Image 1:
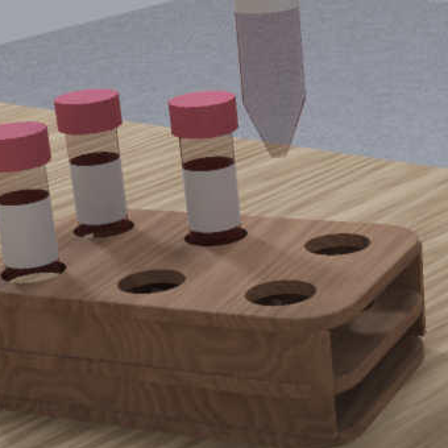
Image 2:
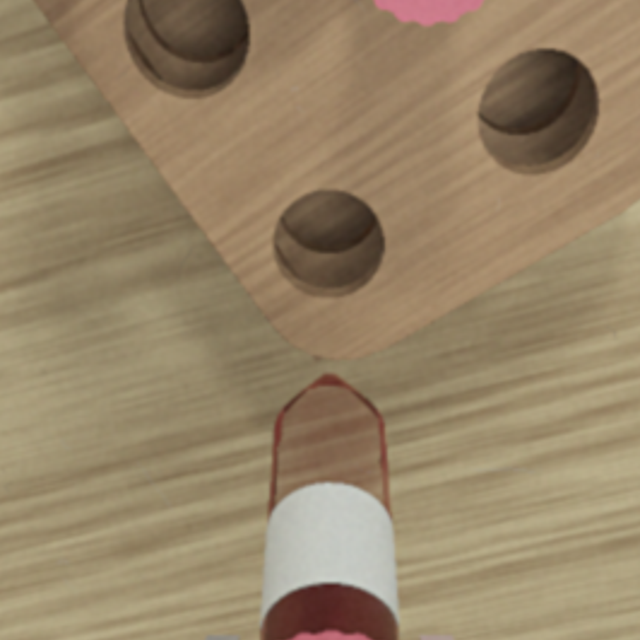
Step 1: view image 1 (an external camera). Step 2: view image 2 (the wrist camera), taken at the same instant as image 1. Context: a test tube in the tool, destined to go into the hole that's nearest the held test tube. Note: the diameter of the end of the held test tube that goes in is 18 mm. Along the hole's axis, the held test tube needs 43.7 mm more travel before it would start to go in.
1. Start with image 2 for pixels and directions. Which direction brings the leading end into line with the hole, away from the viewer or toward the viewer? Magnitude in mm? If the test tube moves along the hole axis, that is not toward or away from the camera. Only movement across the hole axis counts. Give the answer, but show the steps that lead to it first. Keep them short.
Image 2: leading end at (329, 384), hole at (328, 245)
Image 1: leading end at (279, 156), hole at (280, 292)
Let g be the gap along the axis, d the offset away from image 2's camera, and s the offset to the right in image 2
s ≈ 0.2 mm
In image 2 it looks 22.3 mm out along the axis: 0.4 g + 0.92 d = 22.3
In image 1 it looks 39.3 mm out along the axis: 0.94 g - 0.3 d + 0.18 s = 39.3
Solving: g = 43.5 mm, d = 5.3 mm
=> toward, 5.3 mm
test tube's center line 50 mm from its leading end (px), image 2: (329, 569)
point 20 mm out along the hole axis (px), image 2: (328, 291)
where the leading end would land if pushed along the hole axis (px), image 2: (329, 271)
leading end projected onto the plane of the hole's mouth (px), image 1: (290, 297)

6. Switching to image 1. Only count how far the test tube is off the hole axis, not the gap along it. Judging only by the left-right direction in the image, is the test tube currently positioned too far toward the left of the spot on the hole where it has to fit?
No

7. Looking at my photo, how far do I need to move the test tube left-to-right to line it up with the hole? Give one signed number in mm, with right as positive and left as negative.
-2.9 mm
